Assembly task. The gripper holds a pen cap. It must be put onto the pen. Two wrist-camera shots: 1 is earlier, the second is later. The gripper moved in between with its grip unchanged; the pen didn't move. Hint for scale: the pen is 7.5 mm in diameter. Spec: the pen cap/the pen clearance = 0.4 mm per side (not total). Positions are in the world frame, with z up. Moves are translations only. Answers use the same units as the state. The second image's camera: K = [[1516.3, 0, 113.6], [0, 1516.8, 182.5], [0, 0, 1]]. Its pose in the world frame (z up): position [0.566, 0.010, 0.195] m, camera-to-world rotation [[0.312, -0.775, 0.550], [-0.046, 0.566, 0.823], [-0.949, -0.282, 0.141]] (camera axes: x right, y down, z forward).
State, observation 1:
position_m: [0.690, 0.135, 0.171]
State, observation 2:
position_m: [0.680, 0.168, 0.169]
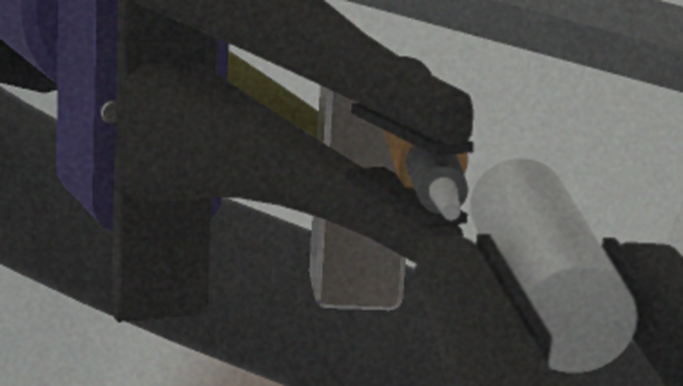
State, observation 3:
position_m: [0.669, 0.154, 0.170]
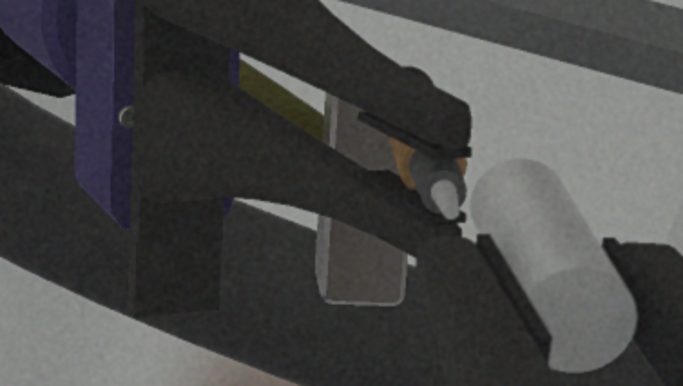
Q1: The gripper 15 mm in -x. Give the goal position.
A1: [0.654, 0.154, 0.170]
